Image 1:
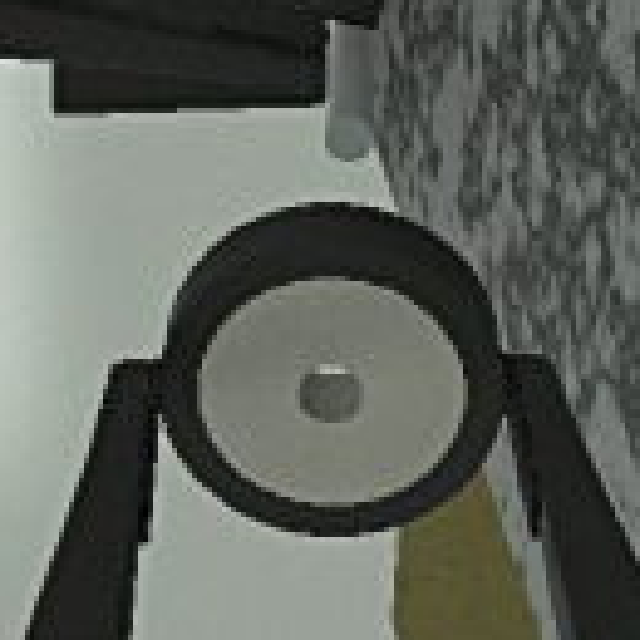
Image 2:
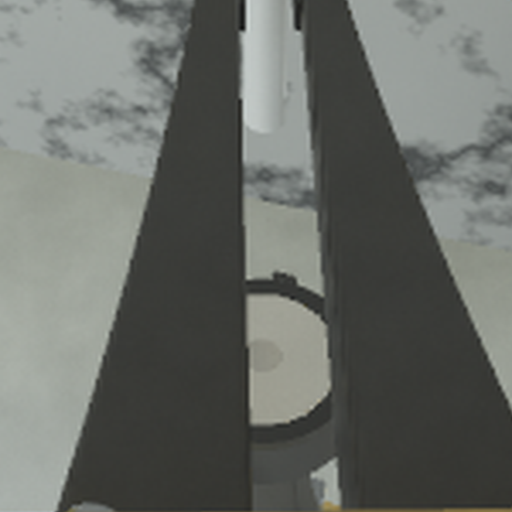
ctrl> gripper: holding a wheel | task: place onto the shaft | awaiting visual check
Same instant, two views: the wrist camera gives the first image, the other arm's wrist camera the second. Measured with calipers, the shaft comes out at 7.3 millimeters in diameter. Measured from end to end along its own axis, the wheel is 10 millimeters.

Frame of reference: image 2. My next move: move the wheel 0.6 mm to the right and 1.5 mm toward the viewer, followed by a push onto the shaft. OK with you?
Not yet. That move goes the wrong way. Move the wheel 0.6 mm to the right and 1.5 mm away from the viewer. Then guide it straight on.
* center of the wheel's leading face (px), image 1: (332, 347)
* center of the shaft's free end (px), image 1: (349, 139)
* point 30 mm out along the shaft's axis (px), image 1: (347, 234)
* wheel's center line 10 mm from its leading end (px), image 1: (331, 394)
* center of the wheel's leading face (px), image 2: (262, 355)
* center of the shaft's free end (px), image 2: (265, 118)
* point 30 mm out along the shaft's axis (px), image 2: (265, 243)
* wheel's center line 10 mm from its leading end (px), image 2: (262, 390)
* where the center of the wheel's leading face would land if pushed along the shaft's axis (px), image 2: (261, 124)
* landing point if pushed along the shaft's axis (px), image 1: (338, 141)
